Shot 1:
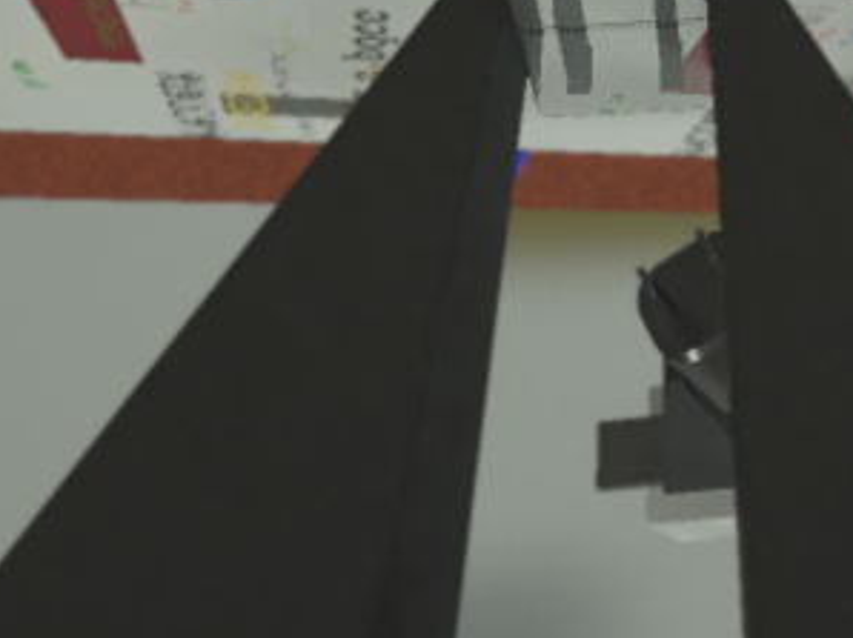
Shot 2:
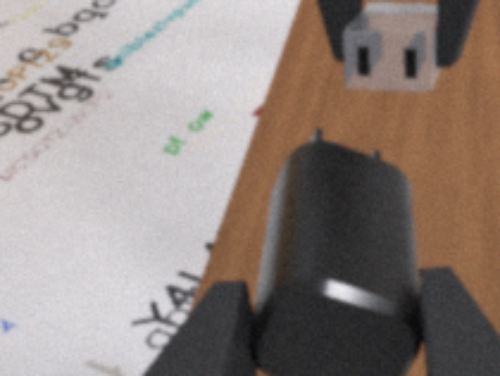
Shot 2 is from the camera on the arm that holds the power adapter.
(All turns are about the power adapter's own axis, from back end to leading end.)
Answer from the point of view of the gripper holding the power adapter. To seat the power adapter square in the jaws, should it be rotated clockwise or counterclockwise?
counterclockwise
